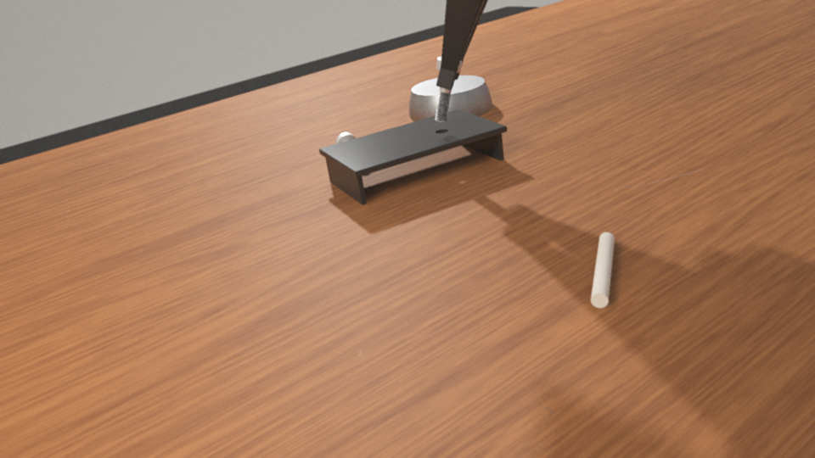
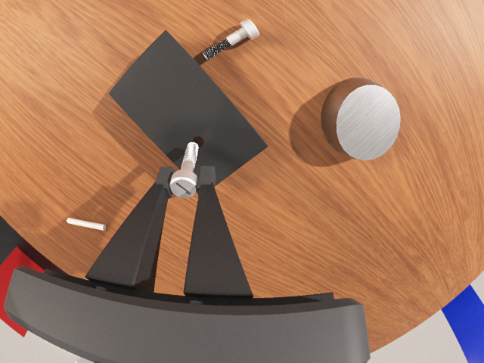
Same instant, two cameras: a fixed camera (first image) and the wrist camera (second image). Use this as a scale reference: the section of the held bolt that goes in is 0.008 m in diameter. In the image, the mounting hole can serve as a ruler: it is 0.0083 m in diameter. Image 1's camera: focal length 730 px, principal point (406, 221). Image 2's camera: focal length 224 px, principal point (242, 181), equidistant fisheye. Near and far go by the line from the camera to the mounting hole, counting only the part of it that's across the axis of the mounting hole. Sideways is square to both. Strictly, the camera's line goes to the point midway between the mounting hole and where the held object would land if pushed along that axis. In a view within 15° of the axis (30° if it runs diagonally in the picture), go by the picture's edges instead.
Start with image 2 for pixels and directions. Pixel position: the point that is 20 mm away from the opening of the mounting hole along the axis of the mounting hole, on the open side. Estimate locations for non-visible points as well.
(191, 152)
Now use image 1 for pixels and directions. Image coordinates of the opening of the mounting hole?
(441, 131)
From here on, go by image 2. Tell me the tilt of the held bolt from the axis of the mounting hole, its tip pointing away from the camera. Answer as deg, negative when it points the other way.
-11
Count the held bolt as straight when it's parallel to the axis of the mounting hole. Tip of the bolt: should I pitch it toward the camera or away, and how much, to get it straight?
Away, 11°
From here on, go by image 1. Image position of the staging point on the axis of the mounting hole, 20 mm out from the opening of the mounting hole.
(437, 101)
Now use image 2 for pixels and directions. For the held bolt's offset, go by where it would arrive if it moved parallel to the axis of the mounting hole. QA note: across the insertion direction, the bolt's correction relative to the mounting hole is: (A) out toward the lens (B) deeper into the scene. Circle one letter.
A
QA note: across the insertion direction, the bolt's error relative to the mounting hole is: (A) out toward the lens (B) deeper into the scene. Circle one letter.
B
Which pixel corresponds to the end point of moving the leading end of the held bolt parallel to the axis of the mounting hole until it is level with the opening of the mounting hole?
(194, 143)
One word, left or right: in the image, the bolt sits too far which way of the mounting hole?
left
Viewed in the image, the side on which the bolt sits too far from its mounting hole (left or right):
Left
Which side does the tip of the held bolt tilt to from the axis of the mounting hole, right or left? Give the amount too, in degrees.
10° left
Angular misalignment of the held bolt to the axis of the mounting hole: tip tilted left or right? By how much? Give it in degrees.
10° left
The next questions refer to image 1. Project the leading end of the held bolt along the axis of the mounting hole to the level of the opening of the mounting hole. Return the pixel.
(442, 132)
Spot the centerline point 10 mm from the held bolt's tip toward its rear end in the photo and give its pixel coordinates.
(443, 105)
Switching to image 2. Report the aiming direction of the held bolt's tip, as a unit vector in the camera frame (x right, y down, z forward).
[-0.04, -0.67, 0.74]
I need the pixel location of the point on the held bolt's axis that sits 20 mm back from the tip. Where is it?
(188, 165)
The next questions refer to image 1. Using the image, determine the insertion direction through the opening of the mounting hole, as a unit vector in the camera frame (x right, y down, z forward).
[0.14, 0.90, 0.40]
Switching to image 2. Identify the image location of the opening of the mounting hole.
(197, 142)
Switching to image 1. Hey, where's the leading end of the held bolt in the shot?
(441, 120)
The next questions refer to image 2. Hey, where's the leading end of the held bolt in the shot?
(192, 146)
